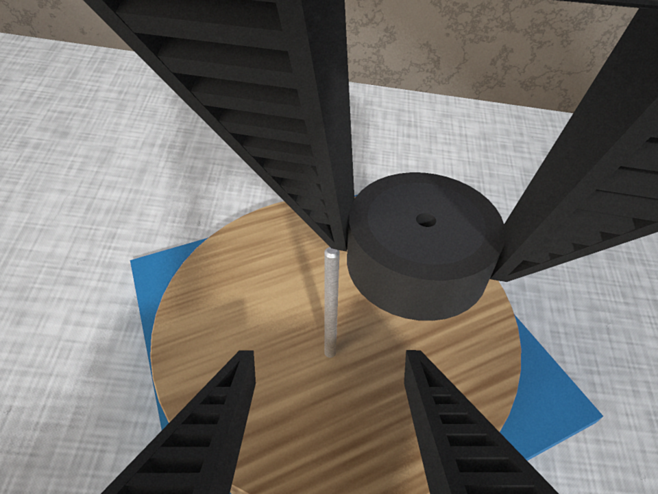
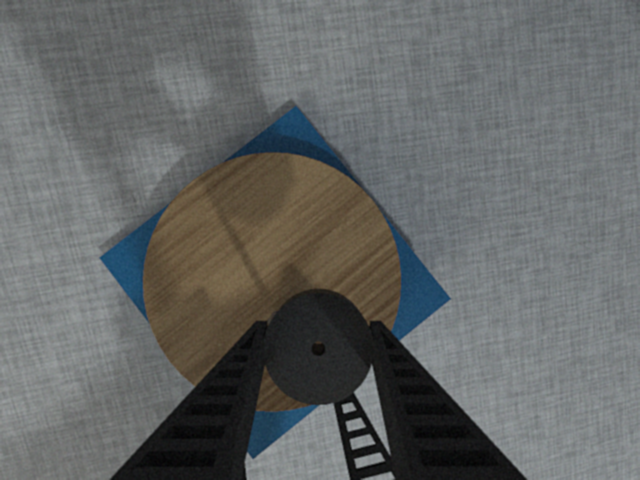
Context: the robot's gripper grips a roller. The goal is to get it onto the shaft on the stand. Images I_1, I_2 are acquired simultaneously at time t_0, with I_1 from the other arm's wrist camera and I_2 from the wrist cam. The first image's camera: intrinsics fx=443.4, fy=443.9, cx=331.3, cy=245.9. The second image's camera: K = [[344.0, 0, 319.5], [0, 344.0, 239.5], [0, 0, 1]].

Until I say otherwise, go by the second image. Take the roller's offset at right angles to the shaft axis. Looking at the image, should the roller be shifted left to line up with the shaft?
Yes

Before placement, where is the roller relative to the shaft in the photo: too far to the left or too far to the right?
It's too far to the right.

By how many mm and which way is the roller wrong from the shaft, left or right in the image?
25.9 mm right

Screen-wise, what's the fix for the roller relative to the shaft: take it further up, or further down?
Take it further down on the screen.

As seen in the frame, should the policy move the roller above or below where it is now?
Below

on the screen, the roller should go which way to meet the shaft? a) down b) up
a
